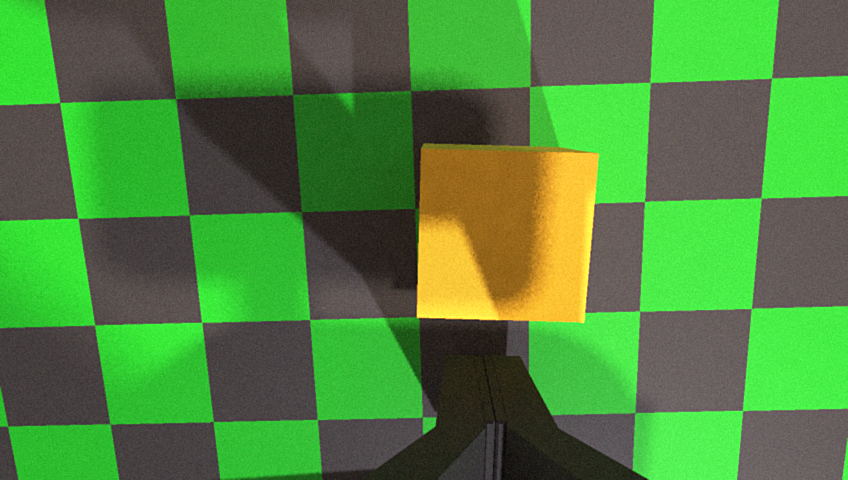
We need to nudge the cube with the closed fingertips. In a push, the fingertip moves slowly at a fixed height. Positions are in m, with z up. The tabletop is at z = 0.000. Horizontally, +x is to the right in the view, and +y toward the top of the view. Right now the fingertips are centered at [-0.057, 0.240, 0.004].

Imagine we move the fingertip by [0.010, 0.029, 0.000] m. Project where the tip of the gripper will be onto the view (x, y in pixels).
[539, 256]

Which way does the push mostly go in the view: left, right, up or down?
up

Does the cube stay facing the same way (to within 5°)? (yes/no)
no

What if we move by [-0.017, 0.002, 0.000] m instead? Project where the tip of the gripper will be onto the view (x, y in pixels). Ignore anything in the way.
[393, 390]

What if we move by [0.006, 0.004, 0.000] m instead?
[510, 378]
